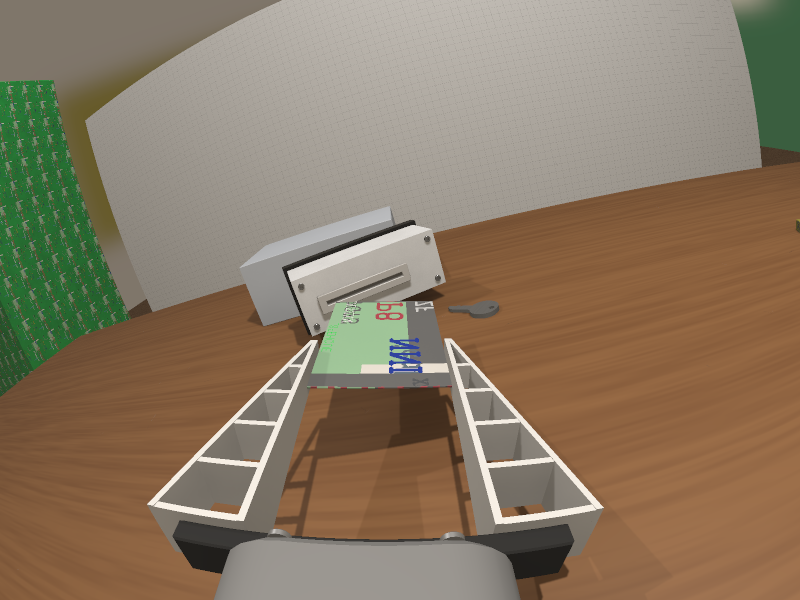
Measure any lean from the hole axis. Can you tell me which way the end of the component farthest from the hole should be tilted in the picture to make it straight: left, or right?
Right

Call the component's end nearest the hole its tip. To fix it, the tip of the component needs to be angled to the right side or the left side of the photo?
It needs to be angled to the left side.

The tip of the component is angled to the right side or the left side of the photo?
It is angled to the right side.

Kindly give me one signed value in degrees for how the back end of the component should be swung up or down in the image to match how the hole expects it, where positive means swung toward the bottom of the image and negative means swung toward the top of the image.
-6°

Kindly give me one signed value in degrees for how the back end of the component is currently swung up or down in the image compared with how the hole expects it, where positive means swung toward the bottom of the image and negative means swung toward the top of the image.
+6°

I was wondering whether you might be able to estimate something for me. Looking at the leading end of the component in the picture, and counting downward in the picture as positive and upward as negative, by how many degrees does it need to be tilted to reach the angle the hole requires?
+6°

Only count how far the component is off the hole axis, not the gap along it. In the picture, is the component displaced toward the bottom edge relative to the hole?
No

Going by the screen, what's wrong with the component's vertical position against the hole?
It's high

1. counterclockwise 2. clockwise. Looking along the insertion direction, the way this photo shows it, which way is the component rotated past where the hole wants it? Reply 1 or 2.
2

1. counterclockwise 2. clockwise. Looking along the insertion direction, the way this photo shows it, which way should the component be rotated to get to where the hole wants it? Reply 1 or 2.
1

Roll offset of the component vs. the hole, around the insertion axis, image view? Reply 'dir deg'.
cw 15

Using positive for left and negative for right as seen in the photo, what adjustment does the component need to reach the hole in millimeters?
-2.4 mm

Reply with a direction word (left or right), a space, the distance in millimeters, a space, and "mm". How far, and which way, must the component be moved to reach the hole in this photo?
right 2.4 mm
